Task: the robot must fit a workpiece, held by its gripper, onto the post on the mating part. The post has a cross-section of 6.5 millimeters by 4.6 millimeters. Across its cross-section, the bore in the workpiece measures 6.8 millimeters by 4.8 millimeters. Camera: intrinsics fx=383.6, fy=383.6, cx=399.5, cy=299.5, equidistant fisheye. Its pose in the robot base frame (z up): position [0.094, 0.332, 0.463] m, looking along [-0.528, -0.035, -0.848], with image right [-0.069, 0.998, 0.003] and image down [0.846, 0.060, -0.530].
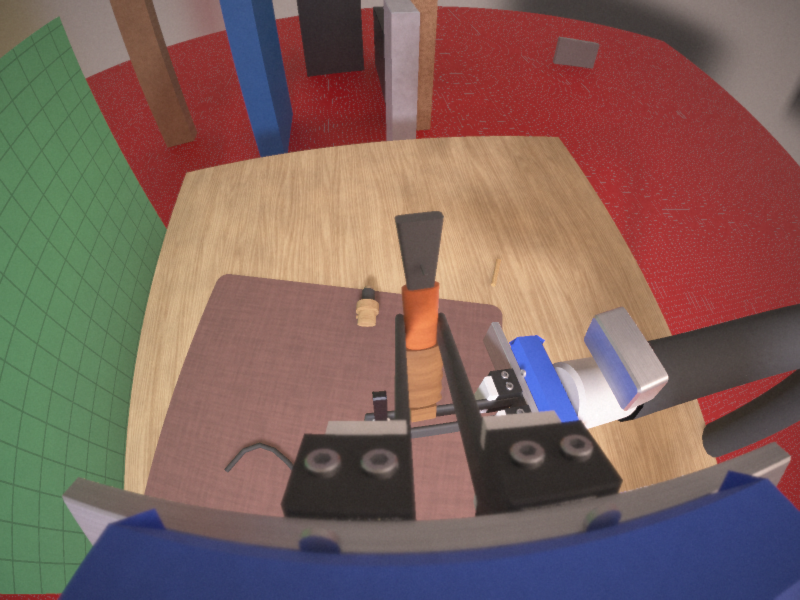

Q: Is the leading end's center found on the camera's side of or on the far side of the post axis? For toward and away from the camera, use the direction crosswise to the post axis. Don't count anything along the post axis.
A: Camera's side
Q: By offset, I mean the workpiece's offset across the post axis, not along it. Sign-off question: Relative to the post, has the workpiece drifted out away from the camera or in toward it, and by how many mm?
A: In toward the camera, 9 mm
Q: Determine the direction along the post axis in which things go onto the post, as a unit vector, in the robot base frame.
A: [0.20, 0.00, -0.98]
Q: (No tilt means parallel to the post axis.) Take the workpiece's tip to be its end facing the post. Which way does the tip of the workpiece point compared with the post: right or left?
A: Right
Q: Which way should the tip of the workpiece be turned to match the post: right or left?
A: Left
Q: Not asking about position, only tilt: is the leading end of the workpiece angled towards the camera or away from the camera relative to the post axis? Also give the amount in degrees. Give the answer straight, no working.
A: 7° towards
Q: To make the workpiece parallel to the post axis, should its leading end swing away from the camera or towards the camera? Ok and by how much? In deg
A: 7° away
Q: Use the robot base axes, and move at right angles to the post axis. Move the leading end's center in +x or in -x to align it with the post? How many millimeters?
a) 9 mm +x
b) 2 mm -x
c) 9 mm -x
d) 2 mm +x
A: c
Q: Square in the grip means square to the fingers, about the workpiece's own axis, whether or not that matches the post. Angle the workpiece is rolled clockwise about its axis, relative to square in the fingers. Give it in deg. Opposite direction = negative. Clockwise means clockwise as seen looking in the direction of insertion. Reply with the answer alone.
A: -9
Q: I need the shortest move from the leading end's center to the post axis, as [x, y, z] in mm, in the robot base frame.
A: [-8.6, -19.5, -1.7]
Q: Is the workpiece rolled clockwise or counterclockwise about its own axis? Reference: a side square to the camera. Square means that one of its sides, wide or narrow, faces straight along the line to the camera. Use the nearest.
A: Counterclockwise
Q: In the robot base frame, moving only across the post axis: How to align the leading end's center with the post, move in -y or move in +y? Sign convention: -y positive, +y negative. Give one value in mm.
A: 19
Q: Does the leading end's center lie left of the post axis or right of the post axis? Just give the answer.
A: Right
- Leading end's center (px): (421, 412)
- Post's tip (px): (379, 394)
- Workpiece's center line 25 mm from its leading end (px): (421, 376)
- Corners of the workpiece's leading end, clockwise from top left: (407, 406), (431, 401), (436, 418), (411, 422)
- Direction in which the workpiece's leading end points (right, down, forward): [0.05, 0.77, 0.63]
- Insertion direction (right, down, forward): [-0.02, 0.68, 0.73]
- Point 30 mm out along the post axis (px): (377, 357)
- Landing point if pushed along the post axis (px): (421, 414)
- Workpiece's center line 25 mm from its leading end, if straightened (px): (425, 383)
